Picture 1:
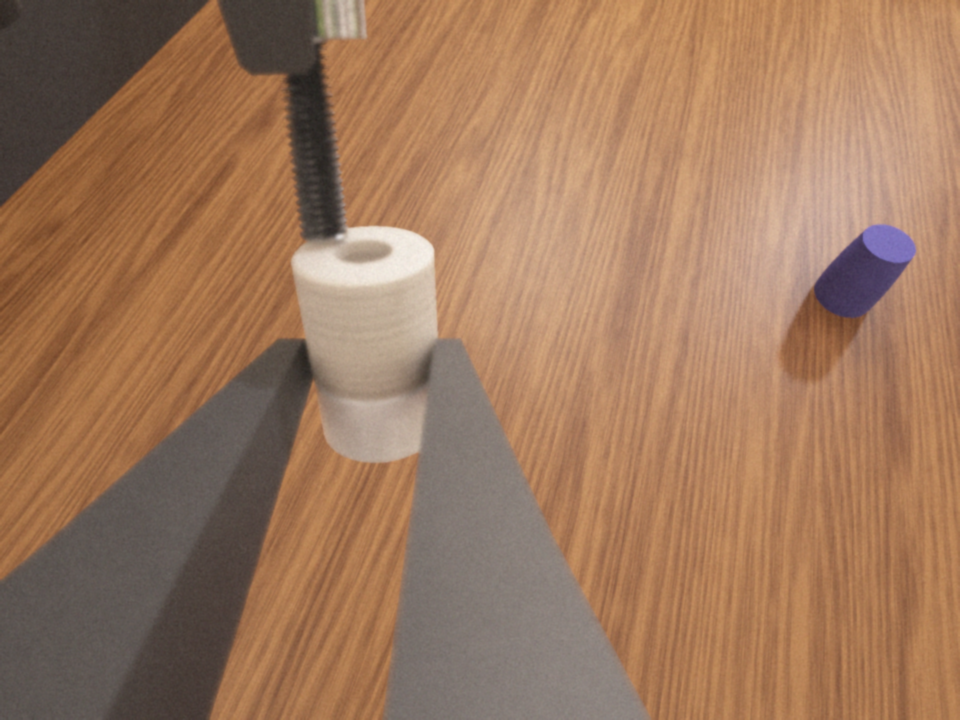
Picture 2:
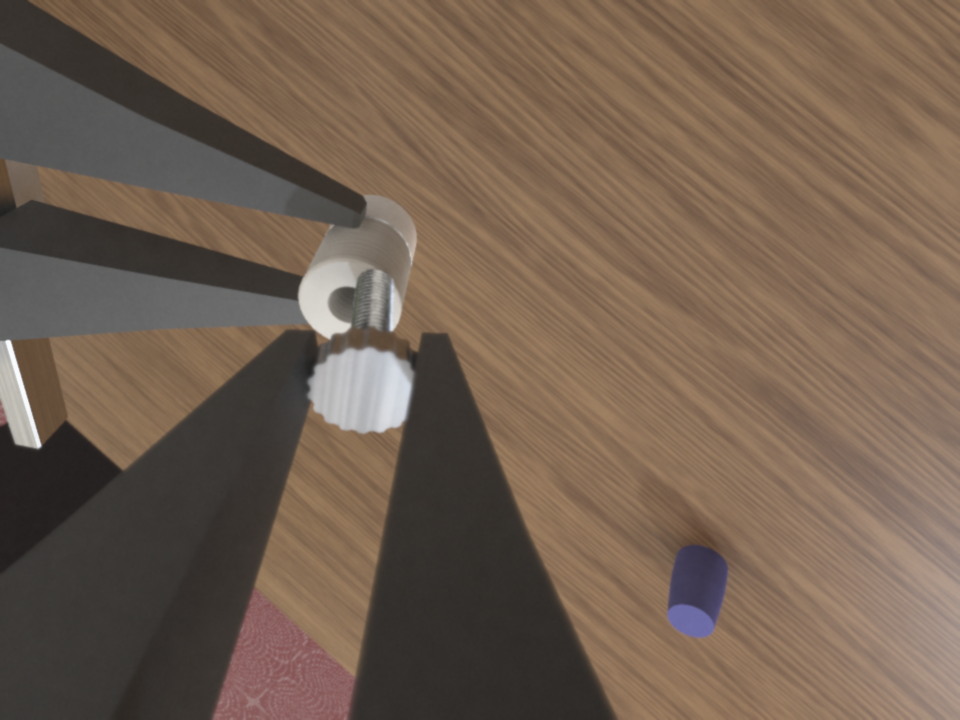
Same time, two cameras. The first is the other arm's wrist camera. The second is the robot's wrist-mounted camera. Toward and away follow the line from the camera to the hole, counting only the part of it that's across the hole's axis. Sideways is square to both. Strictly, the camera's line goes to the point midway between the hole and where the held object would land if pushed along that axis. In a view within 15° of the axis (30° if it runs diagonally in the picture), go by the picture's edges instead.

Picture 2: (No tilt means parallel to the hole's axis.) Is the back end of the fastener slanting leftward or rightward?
It slants rightward.
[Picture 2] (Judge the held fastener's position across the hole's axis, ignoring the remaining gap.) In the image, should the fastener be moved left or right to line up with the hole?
Left
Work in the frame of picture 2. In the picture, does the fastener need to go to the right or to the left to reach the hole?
It needs to go to the left.
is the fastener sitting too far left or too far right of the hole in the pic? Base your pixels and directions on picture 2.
too far right
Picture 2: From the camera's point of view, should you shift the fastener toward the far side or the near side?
The far side
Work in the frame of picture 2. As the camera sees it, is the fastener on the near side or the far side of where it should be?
the near side
